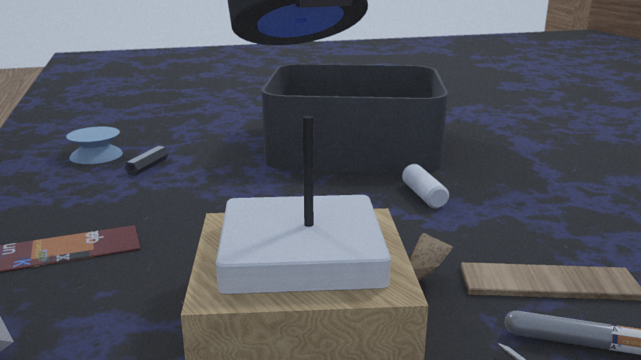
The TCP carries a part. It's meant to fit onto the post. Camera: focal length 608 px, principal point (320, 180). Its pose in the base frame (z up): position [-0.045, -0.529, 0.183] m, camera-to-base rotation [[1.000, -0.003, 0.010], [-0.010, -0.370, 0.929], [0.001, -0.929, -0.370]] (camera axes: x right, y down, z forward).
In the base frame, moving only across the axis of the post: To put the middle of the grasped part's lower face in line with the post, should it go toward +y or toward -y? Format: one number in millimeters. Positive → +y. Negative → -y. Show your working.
Move to the right ≈ 2.9 mm, along [1.00, 0.02, 0.00]
Move away from the viewer ≈ 2.4 mm, along [-0.02, 1.00, 0.00]
y: 2.9 × 0.02 + 2.4 × 1.0 = 2.5 mm
Answer: 2.5

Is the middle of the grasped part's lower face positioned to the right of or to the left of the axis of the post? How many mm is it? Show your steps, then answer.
Bottom at (300, 20), post at (308, 117)
Gap along the axis ≈ 42.4 mm
Pushed straight on, it lands at (301, 118)
Its miss has a component of 6.5 px to the left
Scale that way ≈ 2.24 px/mm
Offset = 6.5 / 2.24 = 2.9 mm
Answer: 2.9 mm left

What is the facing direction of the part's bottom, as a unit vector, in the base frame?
[0.16, -0.47, -0.87]

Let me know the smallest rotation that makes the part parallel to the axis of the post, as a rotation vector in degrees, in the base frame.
[28, 9, 0]

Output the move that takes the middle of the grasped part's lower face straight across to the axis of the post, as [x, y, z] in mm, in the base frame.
[2.9, 2.4, 0.0]

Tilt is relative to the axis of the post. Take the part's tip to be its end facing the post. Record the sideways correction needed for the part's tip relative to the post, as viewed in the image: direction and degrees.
Left, 9°

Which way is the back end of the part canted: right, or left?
It's canted left.

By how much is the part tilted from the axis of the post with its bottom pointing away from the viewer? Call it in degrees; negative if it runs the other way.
-28

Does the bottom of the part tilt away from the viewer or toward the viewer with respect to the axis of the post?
toward

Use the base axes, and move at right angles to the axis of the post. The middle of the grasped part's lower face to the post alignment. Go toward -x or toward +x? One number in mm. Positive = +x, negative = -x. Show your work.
Move to the right ≈ 2.9 mm, along [1.00, 0.02, 0.00]
Move away from the viewer ≈ 2.4 mm, along [-0.02, 1.00, 0.00]
x: 2.9 × 1.0 + 2.4 × -0.02 = 2.9 mm
Answer: 2.9

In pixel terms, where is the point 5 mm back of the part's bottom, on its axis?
(298, 9)

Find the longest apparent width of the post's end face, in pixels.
10

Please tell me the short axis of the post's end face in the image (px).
3

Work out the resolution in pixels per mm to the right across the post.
2.2

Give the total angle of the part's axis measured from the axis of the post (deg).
30
